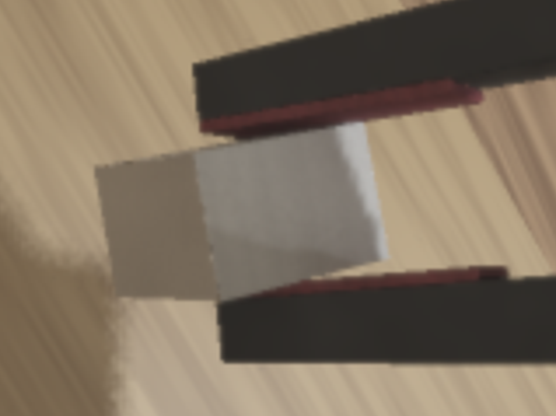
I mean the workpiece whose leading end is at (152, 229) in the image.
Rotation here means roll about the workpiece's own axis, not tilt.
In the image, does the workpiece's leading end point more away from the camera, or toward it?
Toward
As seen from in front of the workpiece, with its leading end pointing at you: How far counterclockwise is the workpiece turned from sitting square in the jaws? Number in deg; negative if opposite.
-4
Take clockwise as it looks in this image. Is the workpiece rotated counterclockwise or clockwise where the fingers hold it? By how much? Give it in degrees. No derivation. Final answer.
Clockwise, 4°
